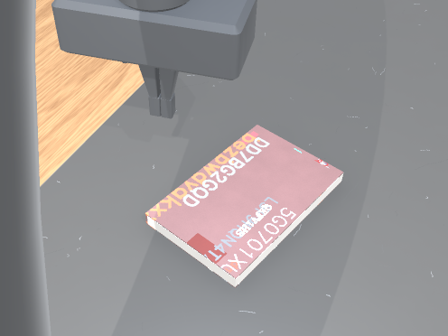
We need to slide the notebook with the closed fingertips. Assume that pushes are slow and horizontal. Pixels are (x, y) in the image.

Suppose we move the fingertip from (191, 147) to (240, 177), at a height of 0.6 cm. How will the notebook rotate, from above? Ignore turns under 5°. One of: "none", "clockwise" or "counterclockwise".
clockwise
